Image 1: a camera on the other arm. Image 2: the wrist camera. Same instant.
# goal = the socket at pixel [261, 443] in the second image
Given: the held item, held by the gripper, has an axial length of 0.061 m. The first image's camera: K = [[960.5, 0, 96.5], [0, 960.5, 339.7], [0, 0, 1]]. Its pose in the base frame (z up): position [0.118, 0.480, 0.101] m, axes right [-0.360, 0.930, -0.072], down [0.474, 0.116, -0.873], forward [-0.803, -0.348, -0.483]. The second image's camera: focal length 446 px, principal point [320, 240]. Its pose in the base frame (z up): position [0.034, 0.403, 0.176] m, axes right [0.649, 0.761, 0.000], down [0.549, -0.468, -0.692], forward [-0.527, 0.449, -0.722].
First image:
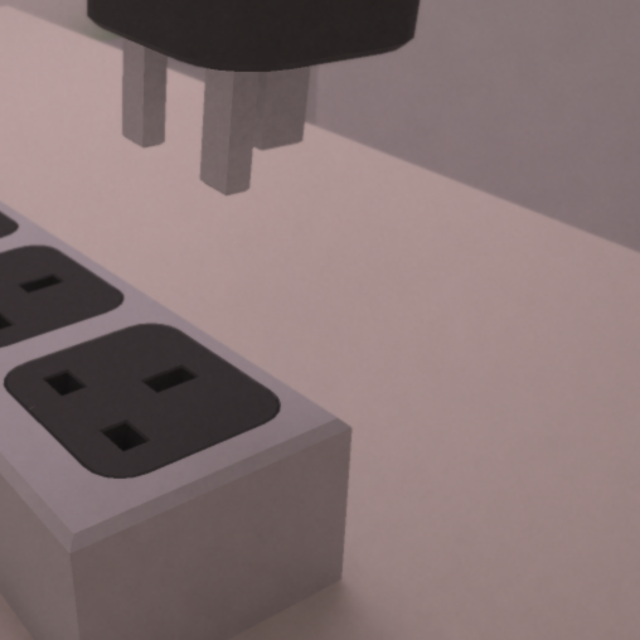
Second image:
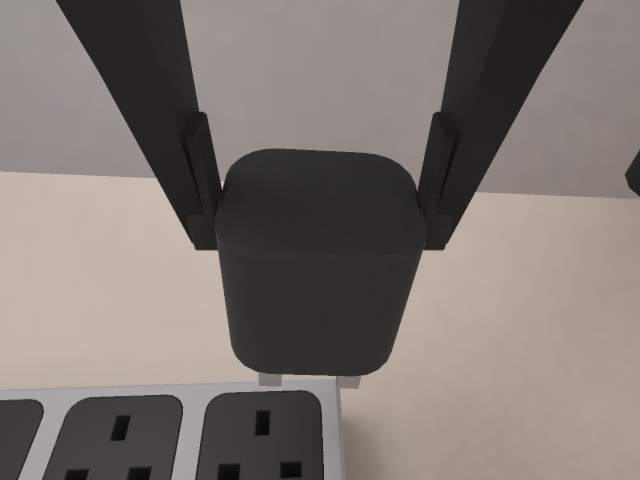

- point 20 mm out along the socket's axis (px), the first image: [130, 295]
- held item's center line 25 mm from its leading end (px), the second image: [313, 301]
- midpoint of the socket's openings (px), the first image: [136, 391]
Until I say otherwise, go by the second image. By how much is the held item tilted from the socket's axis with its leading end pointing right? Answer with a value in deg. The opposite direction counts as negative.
-4
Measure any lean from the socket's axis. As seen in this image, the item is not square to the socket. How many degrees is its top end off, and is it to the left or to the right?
4 degrees, to the right
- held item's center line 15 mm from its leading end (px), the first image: [241, 52]
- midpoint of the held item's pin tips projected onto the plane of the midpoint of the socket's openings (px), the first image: [234, 420]
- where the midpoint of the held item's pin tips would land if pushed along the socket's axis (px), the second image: [311, 418]
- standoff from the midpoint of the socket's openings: 48.9 mm
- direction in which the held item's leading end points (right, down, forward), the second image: [-0.06, 0.72, 0.69]
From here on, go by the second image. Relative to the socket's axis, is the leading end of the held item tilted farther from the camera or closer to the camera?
closer
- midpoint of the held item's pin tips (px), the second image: [309, 353]
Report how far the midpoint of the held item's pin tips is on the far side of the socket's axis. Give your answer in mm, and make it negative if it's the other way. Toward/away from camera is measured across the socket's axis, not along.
5.6
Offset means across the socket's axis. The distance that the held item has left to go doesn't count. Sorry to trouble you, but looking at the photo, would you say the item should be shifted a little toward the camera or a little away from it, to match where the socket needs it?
toward
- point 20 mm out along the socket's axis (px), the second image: [255, 421]
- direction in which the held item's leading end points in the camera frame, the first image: [0.00, 0.86, 0.51]
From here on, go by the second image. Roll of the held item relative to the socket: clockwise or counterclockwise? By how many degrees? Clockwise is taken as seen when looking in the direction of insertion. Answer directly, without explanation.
2° clockwise
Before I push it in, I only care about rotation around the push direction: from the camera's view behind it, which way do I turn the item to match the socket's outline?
Counterclockwise
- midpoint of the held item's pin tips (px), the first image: [234, 152]
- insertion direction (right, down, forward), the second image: [0.00, 0.69, 0.72]
